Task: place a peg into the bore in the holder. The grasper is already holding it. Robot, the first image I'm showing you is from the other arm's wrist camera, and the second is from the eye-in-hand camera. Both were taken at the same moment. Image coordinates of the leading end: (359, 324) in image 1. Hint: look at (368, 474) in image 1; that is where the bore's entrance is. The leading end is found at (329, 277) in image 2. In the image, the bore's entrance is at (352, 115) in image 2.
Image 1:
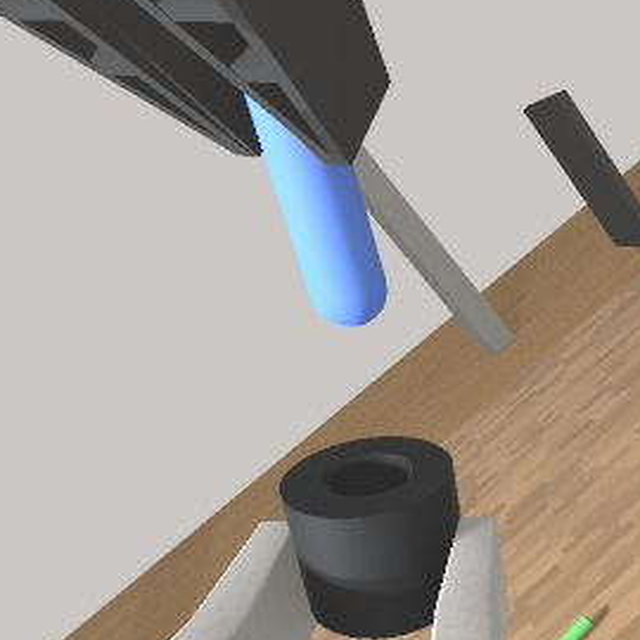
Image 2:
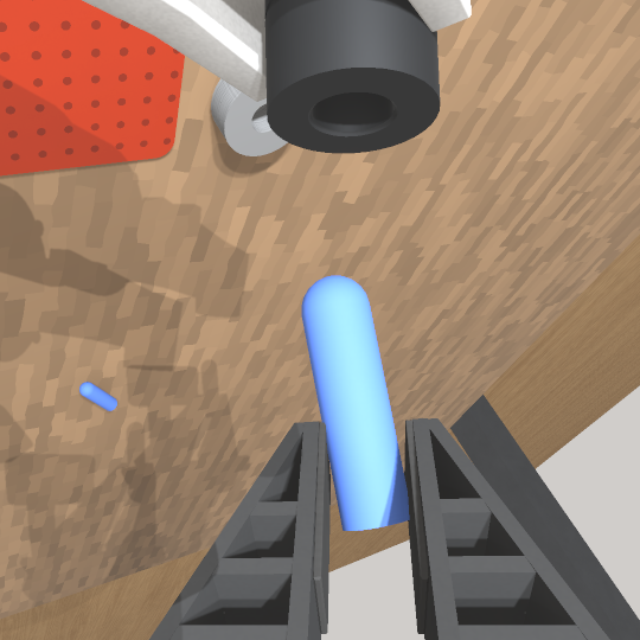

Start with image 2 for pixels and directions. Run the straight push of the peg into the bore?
No. Swing the peg's back end 9° to the left, pivoting on its leading end. Shift the peg 5 mm to the right. Then guide it straight in.
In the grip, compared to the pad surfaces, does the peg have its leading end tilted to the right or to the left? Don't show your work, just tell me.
left
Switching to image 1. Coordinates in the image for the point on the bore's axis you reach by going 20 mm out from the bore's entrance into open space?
(345, 362)
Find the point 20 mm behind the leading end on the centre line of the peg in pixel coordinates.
(317, 185)
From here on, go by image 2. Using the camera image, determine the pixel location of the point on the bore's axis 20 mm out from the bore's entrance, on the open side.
(356, 234)
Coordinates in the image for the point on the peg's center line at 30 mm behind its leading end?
(365, 461)
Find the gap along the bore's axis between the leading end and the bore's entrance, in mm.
27 mm
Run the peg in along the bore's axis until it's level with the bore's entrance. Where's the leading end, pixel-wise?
(324, 118)
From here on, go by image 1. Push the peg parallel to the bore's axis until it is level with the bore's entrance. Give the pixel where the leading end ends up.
(389, 479)
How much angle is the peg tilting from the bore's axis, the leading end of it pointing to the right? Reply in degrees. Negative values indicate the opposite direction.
6
